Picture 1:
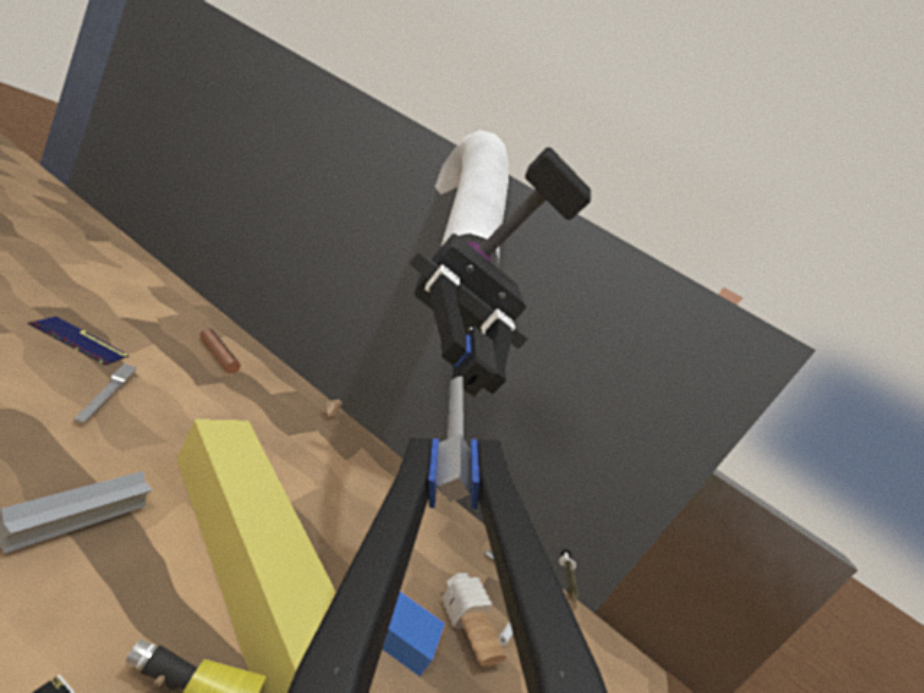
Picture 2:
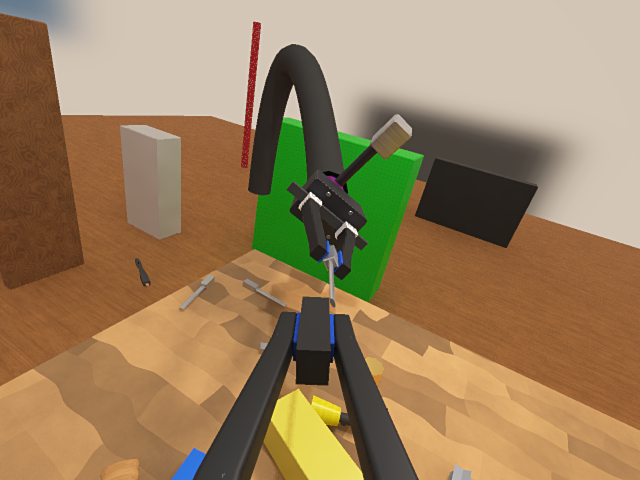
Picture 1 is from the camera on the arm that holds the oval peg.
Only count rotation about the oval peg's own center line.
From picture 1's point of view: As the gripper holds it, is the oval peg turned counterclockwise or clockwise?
Counterclockwise
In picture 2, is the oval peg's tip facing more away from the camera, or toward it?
Toward
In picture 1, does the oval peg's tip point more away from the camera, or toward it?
Away
